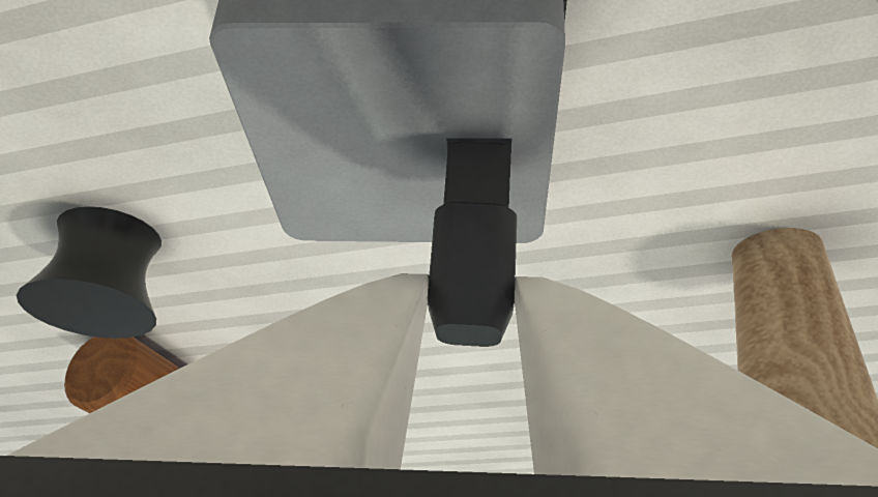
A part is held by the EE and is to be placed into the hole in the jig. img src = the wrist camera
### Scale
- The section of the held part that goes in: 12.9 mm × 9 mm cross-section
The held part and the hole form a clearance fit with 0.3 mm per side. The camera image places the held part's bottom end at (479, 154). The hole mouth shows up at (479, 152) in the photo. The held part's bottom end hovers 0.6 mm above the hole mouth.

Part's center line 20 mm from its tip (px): (474, 239)
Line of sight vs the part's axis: 57°
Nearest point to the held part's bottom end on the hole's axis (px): (479, 154)
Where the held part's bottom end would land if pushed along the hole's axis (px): (479, 152)

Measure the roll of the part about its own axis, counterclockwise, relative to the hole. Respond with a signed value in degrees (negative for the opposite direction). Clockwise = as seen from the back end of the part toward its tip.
-1

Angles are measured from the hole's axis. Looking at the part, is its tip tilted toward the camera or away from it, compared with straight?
toward

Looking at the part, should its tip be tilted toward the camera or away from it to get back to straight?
away

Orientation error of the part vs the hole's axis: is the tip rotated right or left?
Right

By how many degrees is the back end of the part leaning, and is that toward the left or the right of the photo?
2°, toward the left.
